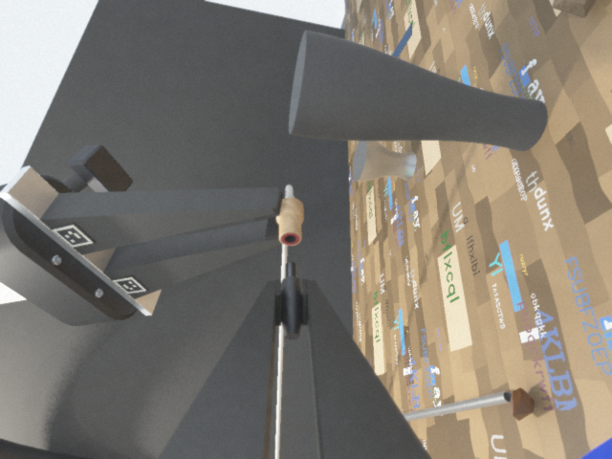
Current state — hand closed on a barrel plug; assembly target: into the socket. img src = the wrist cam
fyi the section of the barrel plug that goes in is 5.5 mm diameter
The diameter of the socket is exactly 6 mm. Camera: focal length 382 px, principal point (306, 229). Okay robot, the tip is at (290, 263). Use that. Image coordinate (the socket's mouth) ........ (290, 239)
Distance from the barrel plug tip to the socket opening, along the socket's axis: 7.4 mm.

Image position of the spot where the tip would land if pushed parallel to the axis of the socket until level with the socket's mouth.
(290, 252)

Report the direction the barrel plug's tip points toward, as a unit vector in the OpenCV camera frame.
[-0.04, -0.73, 0.68]

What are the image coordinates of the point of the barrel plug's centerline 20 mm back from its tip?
(291, 298)

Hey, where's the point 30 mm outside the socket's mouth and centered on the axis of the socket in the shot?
(291, 290)

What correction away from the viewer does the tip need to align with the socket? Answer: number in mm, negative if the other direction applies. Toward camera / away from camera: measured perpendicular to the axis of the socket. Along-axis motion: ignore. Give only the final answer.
-10.5

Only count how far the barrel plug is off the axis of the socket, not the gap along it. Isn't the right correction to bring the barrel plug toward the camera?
Yes

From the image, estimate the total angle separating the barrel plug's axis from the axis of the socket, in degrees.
1
